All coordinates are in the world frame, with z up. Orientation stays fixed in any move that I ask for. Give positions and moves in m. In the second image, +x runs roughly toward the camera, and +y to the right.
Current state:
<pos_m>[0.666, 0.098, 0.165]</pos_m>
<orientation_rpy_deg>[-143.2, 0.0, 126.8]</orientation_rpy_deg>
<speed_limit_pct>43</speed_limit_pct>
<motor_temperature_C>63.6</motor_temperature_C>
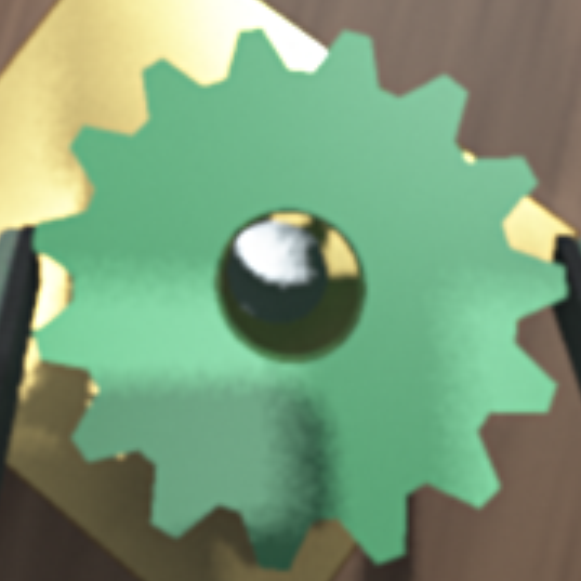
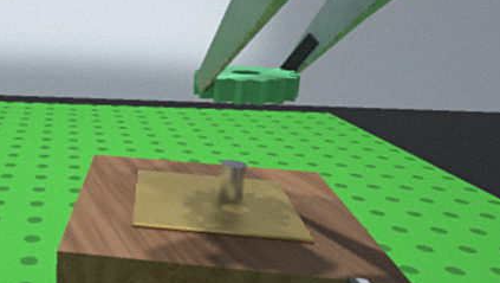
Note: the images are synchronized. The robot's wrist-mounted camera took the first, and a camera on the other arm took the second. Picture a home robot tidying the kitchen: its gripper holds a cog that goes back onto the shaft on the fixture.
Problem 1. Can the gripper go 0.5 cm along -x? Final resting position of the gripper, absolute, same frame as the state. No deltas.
[0.661, 0.098, 0.165]
